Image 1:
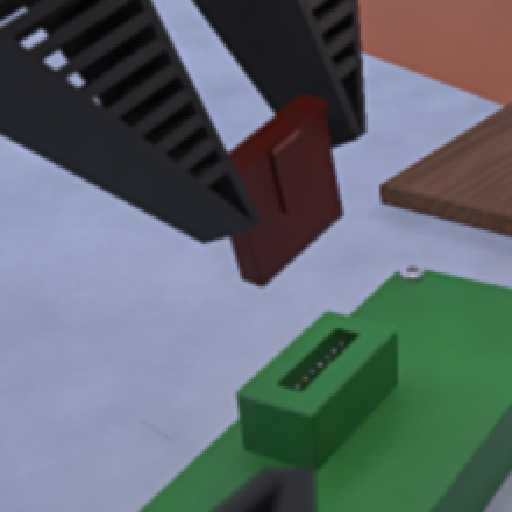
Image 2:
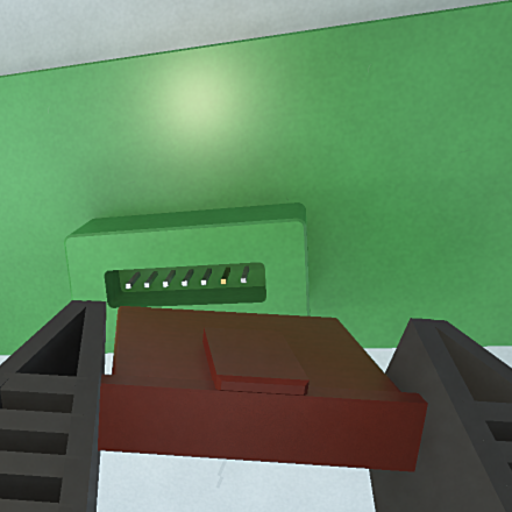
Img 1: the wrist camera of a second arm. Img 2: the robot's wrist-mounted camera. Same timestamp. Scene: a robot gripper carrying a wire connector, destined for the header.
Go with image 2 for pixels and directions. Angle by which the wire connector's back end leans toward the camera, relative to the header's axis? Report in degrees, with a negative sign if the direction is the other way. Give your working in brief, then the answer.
Leading end at (225, 334)
20 mm back along its center line: (252, 412)
If it were straight, that would be at (201, 412)
The difference has a component of 18.9 px toward the camera
At about 10.68 px/mm, that's 18.9 / 10.68 = 1.8 mm
Its back end leans asin(1.8 / 20) = 5° that way, so its leading end points away from the camera
Answer: 5
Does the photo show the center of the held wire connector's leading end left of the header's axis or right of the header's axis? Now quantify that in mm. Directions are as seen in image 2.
right, 7.4 mm
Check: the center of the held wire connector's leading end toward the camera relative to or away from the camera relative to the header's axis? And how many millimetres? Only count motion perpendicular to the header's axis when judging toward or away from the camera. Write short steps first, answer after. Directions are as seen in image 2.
Image 2: leading end at (225, 334), header at (183, 286)
Image 1: leading end at (294, 247), header at (319, 358)
Let g be the gap along the axis, d the offset away from image 2's camera, and s the offset to the right in image 2
s ≈ 7.4 mm
In image 2 it looks 2.4 mm out along the axis: 0.31 g + 0.95 d - 0.1 s = 2.4
In image 1 it looks 20.5 mm out along the axis: 0.85 g + 0.46 d - 0.27 s = 20.5
Solving: g = 30.0 mm, d = -6.5 mm
Answer: toward, 6.5 mm
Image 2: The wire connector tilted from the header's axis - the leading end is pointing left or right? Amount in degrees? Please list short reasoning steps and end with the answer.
Leading end at (225, 334)
20 mm back along its center line: (252, 412)
If it were straight, that would be at (201, 412)
The difference has a component of 45.8 px right
At about 12.13 px/mm, that's 45.8 / 12.13 = 3.8 mm
Its back end leans asin(3.8 / 20) = 11° that way, so its leading end points left
Answer: left, 11 deg
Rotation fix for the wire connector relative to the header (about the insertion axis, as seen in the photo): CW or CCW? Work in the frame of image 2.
CCW
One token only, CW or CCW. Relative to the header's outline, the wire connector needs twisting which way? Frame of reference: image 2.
CCW
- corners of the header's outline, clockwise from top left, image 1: (274, 384), (336, 327), (361, 334), (301, 392)
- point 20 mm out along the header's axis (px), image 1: (313, 271)
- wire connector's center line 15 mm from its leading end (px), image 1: (277, 176)
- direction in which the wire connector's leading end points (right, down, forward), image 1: [0.14, 0.64, 0.75]
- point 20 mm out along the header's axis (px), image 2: (159, 328)
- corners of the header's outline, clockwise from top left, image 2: (103, 270), (264, 261), (266, 302), (108, 308)
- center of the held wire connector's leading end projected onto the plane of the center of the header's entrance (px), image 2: (244, 267)
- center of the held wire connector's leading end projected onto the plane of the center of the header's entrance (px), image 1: (305, 384)
